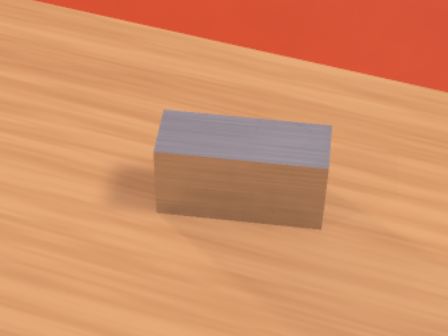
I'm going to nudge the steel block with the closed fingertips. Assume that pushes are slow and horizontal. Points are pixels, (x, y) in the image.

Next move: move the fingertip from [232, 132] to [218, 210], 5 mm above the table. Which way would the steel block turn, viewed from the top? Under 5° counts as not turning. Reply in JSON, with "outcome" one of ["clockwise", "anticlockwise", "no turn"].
{"outcome": "anticlockwise"}
